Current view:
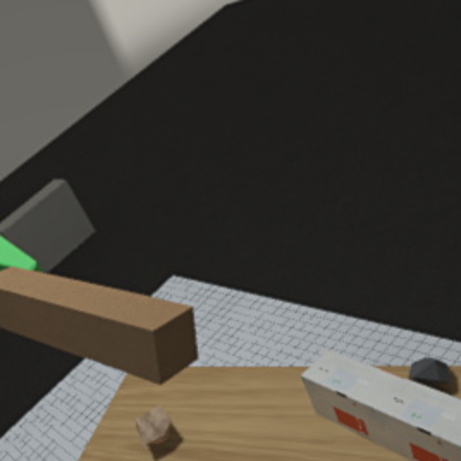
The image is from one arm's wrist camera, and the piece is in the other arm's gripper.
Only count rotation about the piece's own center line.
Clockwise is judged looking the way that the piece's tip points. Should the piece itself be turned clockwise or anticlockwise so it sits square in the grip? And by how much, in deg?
20° clockwise
